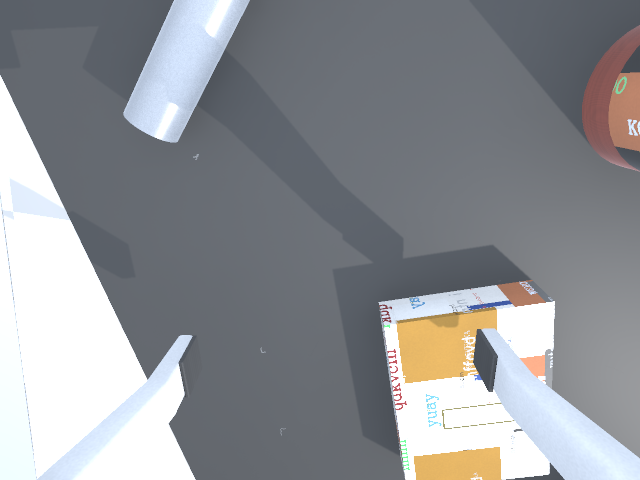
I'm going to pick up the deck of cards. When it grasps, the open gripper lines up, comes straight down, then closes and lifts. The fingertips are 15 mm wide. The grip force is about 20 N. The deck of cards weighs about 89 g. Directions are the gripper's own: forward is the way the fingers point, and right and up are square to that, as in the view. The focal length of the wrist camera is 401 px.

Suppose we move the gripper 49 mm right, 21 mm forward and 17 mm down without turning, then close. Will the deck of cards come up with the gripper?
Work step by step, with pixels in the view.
Open fingertips: [330, 351] and [569, 346]
Their height above the table: 7 mm
Way in: clear.
The fingers overlap it by 11 mm from their tips.
Width at the pads: 68 mm
Once gripped, the pads press on it about 10° from head-on.
Weight: about 89 g
Center of mass: [466, 390], 21 mm horizontally from the middle of where it's gripped
The pads can hold that.
Answer: Yes.
